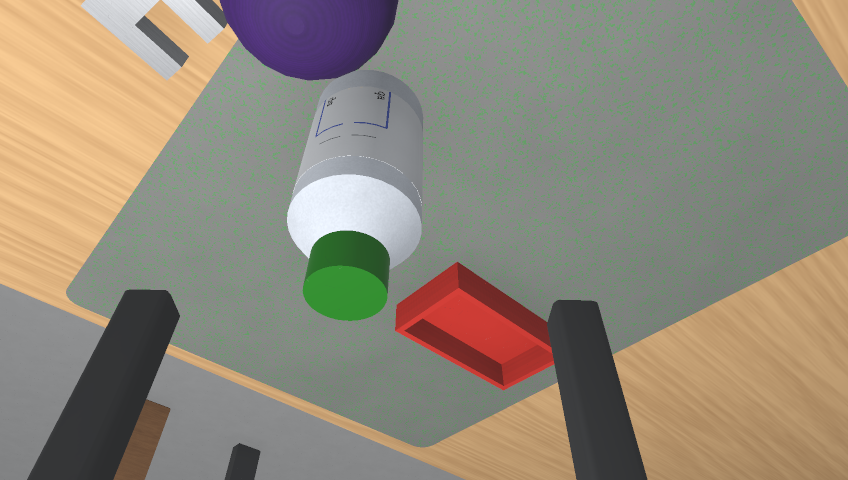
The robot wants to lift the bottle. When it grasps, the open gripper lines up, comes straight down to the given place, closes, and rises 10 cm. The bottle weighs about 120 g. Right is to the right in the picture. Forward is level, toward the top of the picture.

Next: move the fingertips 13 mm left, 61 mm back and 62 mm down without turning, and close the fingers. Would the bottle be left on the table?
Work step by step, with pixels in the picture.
Open fingertips: (246, 279) and (466, 285)
Their height above the table: 85 mm
Way in: clear.
The fingers overlap it by 4 mm from their tips.
They meet a corner or a slope.
That's too steep for friction to hold.
Answer: Yes.

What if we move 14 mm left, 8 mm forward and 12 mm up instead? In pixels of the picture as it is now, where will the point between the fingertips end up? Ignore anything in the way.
(289, 325)

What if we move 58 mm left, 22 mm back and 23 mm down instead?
(175, 289)

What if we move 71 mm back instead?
(380, 449)

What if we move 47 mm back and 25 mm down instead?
(381, 339)

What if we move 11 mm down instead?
(367, 270)

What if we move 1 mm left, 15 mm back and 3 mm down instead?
(364, 335)

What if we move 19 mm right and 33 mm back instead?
(443, 385)
